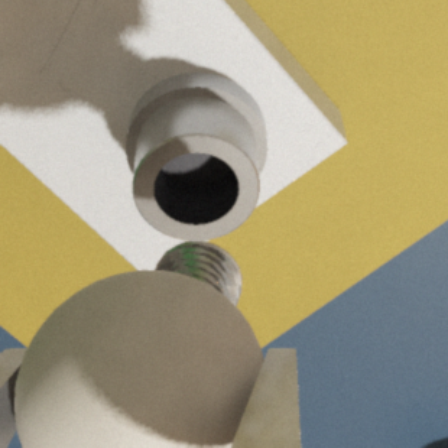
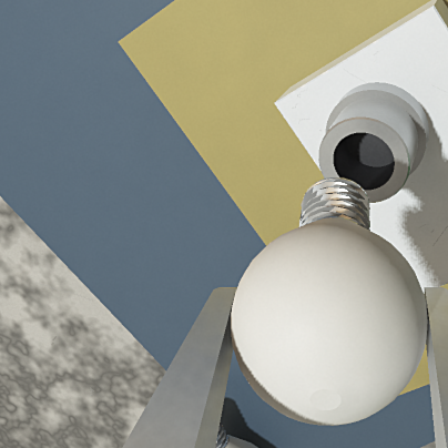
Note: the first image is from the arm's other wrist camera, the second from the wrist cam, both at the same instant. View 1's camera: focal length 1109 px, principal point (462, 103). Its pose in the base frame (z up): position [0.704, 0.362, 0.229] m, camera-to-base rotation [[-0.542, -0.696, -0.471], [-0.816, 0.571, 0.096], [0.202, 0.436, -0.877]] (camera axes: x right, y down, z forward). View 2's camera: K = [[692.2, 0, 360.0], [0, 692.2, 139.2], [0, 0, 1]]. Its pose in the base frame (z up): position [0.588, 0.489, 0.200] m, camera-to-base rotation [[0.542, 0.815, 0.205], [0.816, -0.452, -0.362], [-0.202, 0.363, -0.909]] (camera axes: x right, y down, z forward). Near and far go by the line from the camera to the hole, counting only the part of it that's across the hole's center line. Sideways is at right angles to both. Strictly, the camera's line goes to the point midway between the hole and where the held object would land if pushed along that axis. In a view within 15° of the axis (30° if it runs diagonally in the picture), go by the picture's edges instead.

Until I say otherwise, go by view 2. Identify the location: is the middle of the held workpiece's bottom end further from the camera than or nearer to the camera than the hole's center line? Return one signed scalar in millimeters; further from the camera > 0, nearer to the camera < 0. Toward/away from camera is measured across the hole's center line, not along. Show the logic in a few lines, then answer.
View 2: leading end at (335, 204), hole at (363, 161)
View 1: leading end at (200, 277), hole at (196, 189)
Let g be the gap along the axis, d the offset away from view 2's camera, and s the offset to the right in view 2
s ≈ -1.1 mm
In view 2 it looks 10.1 mm out along the axis: 0.44 g + 0.9 d + 0.01 s = 10.1
In view 1 it looks 13.9 mm out along the axis: 0.5 g - 0.82 d - 0.27 s = 13.9
Solving: g = 25.3 mm, d = -1.1 mm
Final answer: -1.1
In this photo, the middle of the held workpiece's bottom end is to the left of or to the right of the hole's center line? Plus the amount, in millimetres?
1.1 mm left
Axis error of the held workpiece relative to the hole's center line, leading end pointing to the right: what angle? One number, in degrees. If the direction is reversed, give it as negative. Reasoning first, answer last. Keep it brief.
Leading end at (335, 204)
30 mm back along its center line: (330, 310)
If it were straight, that would be at (292, 286)
The difference has a component of 44.4 px to the right
At about 6.13 px/mm, that's 44.4 / 6.13 = 7.2 mm
Its back end leans asin(7.2 / 30) = 14° that way, so its leading end points to the left
Final answer: -14
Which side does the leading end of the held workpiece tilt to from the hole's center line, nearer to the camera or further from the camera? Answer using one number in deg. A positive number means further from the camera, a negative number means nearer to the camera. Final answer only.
-3
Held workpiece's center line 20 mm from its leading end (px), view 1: (168, 343)
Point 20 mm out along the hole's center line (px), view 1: (195, 251)
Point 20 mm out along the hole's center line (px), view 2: (344, 199)
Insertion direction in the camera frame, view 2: [0.20, -0.36, 0.91]
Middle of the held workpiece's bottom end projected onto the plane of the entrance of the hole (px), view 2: (361, 155)
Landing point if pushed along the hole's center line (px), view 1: (201, 196)
